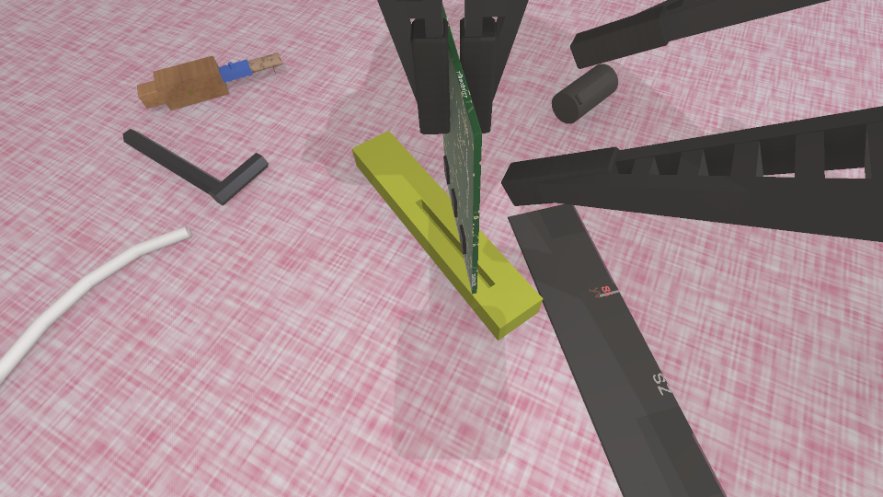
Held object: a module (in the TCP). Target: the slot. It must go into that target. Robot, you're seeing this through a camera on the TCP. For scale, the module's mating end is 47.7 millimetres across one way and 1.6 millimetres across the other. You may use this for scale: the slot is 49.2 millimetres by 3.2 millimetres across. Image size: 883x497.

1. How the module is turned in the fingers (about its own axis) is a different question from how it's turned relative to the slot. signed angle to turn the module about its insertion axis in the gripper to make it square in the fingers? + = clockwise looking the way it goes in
+10°
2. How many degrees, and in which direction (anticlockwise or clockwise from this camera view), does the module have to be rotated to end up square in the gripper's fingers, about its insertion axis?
10°, clockwise
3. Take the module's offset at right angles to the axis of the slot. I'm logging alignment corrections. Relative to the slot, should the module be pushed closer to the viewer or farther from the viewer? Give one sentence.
It should be pushed farther from the viewer.
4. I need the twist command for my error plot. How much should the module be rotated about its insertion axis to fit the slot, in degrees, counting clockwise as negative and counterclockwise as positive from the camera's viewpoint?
25°
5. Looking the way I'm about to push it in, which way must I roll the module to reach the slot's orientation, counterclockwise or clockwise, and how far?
Counterclockwise, 25°.
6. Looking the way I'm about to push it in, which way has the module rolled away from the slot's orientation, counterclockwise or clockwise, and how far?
Clockwise, 25°.
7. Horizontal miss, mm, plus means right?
2.8 mm
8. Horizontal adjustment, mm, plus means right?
-2.8 mm
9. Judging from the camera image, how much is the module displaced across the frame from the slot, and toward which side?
2.8 mm toward the right
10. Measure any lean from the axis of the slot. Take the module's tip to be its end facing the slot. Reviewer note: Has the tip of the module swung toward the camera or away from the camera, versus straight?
The tip has swung 2° away from the camera.
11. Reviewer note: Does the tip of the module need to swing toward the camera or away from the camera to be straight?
The tip needs to swing 2° toward the camera.
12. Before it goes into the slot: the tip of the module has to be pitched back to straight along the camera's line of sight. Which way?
Toward the lens
